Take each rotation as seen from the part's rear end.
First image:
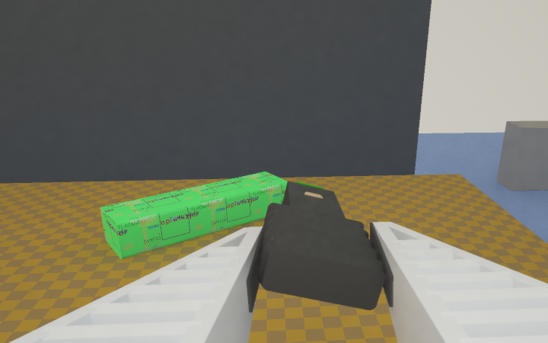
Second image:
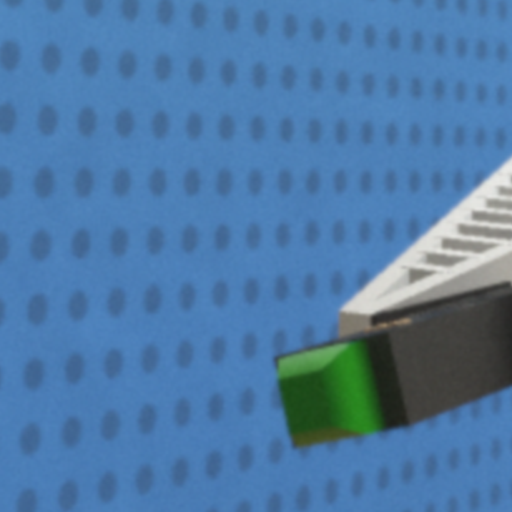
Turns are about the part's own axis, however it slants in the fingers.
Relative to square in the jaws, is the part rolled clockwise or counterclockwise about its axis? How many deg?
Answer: 17° clockwise

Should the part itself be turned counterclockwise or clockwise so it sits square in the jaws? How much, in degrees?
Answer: 17° counterclockwise

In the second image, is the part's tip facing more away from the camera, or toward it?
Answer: Toward
